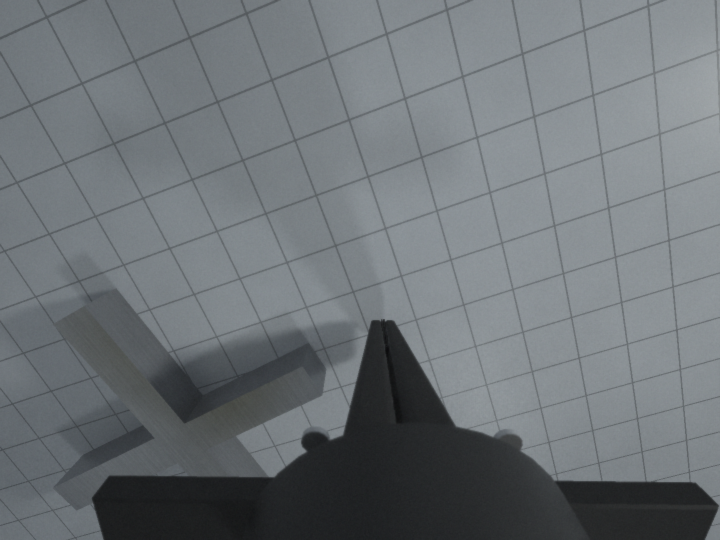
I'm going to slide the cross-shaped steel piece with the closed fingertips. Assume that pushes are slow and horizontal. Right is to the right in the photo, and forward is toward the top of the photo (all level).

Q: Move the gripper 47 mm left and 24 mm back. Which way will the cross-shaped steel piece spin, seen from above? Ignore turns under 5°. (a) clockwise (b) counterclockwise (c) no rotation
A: c

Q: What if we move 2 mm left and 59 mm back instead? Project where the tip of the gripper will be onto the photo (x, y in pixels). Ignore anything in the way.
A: (374, 457)

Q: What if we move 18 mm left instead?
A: (335, 338)

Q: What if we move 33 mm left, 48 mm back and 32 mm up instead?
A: (291, 505)
